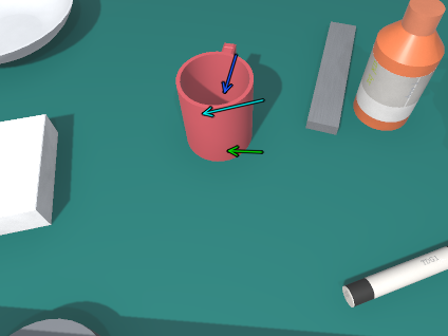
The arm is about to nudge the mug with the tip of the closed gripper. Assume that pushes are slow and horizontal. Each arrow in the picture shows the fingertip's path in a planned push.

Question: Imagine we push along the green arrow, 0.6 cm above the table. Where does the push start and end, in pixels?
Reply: From (261, 152) to (228, 150)

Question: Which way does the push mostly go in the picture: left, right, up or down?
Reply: left

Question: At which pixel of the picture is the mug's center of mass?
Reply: (219, 106)

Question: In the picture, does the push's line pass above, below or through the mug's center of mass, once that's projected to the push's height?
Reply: Below it

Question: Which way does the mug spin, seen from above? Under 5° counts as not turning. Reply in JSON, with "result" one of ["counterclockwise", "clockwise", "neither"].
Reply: {"result": "clockwise"}
